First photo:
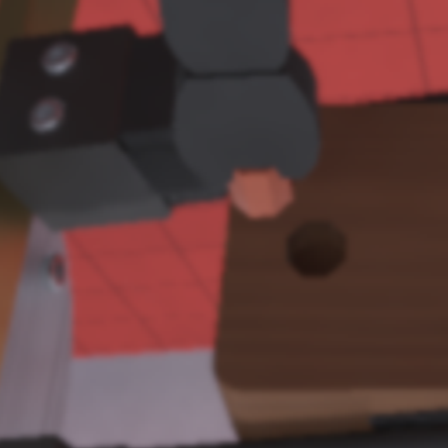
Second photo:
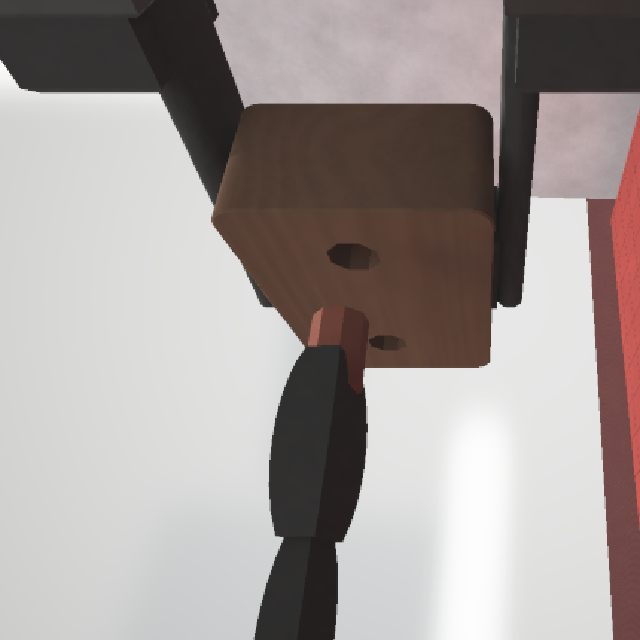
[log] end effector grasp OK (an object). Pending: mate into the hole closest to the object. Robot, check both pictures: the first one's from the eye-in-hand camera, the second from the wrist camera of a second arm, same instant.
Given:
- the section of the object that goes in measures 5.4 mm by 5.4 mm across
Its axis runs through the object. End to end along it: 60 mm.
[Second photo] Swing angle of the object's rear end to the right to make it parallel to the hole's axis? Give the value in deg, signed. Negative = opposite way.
0.0
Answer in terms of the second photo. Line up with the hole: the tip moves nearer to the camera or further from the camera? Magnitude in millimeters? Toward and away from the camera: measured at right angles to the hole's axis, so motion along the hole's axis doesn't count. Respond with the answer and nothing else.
4 mm further
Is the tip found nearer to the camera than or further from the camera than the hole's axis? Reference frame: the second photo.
Nearer
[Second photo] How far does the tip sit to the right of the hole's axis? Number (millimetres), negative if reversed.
0
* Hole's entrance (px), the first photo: [316, 248]
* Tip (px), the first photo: [263, 191]
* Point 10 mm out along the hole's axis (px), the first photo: [309, 199]
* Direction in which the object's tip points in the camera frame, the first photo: [-0.01, 0.63, 0.78]
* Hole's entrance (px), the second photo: [353, 257]
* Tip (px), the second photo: [341, 317]
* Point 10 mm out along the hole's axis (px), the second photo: [343, 332]
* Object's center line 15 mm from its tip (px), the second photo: [321, 463]
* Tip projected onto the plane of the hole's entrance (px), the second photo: [352, 237]
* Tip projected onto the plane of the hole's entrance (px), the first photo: [273, 241]
